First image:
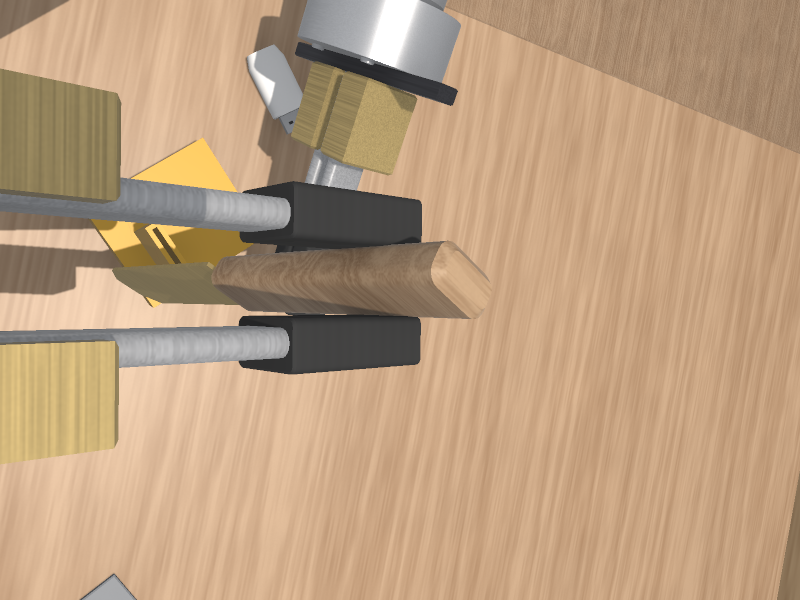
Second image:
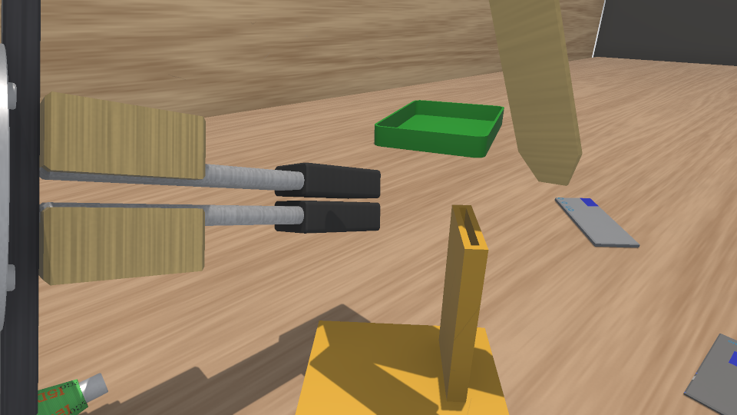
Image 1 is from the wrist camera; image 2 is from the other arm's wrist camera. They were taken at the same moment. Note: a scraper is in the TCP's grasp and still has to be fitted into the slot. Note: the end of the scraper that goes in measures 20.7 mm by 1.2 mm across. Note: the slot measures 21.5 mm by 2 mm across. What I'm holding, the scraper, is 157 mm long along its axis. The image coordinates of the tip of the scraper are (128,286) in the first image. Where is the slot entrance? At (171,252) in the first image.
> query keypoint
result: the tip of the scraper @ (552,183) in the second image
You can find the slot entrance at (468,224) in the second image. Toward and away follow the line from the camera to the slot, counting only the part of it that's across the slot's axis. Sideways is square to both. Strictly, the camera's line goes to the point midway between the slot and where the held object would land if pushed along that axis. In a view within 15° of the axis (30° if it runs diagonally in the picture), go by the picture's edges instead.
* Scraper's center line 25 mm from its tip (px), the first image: (160,285)
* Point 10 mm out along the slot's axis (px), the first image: (174,252)
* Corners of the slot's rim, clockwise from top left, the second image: (458,207), (466,207), (479,245), (471,245)
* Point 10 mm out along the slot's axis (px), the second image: (472,189)
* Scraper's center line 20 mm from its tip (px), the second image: (538,104)
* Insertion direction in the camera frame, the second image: [0.00, 0.90, 0.43]
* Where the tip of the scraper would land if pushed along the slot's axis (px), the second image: (544,224)
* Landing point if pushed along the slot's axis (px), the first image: (126,284)
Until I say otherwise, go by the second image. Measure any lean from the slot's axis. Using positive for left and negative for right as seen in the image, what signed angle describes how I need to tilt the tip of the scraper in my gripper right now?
19°
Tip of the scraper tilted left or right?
Right
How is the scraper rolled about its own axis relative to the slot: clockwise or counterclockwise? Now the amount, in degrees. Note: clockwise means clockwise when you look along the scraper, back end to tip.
23 degrees counterclockwise
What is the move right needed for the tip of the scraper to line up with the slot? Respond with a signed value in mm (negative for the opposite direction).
-19
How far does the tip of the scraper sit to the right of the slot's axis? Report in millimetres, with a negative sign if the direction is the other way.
19
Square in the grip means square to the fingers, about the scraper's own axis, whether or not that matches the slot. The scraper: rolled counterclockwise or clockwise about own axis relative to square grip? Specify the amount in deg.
32 degrees clockwise
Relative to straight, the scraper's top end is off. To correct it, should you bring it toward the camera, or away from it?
toward
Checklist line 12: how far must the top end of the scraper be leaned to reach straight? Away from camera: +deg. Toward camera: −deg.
-3°
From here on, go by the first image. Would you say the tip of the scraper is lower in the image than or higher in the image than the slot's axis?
Lower
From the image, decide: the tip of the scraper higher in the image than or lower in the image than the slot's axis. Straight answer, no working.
Lower
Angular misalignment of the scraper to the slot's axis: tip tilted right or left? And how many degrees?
19 degrees left
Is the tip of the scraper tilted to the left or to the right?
The tip is tilted to the left.
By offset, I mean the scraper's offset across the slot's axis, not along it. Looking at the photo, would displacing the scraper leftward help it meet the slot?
No
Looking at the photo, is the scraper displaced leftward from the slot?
Yes
